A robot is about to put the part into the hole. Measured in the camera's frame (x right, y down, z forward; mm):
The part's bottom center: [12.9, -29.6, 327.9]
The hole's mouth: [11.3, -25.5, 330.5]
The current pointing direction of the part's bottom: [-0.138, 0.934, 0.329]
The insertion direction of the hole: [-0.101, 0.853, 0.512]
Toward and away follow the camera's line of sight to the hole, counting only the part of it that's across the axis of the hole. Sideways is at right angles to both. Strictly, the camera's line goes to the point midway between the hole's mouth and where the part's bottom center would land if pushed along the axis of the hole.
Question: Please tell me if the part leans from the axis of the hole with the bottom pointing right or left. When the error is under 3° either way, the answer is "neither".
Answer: neither
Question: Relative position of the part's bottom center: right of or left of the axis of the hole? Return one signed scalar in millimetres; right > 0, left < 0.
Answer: 1.0
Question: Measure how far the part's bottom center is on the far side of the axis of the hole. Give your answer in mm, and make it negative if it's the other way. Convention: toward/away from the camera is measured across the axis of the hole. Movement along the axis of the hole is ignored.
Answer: 0.0
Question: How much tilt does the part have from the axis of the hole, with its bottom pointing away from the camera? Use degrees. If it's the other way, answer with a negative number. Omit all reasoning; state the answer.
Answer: -12
